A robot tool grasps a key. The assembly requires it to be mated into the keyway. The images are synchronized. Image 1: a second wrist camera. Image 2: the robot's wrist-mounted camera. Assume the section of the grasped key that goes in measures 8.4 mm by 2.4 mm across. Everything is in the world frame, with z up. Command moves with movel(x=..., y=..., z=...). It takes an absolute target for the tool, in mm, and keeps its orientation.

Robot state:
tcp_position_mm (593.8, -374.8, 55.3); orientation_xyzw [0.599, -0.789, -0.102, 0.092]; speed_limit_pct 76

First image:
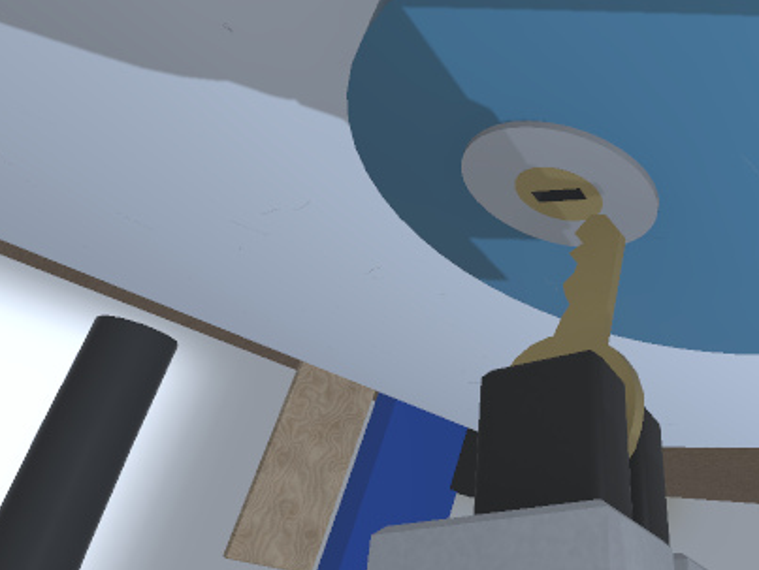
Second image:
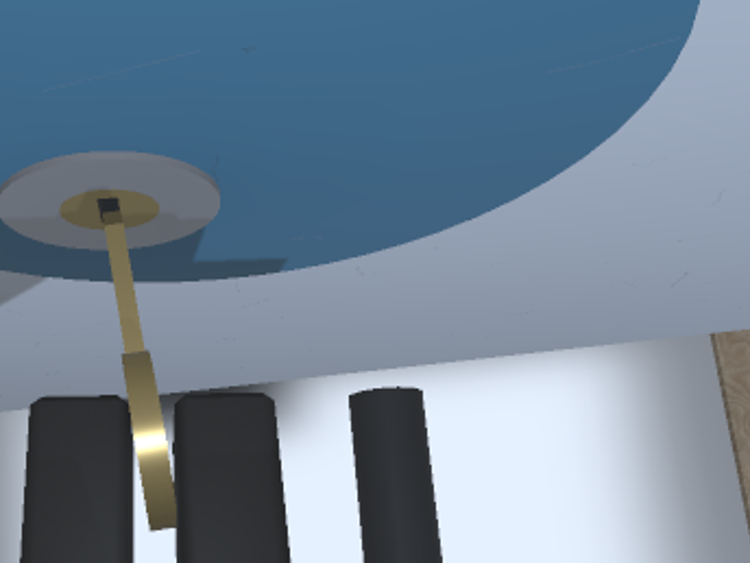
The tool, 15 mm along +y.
movel(x=593.8, y=-359.8, z=55.3)
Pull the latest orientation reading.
[0.599, -0.789, -0.102, 0.092]
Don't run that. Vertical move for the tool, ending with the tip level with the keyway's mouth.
movel(x=593.8, y=-374.8, z=51.1)
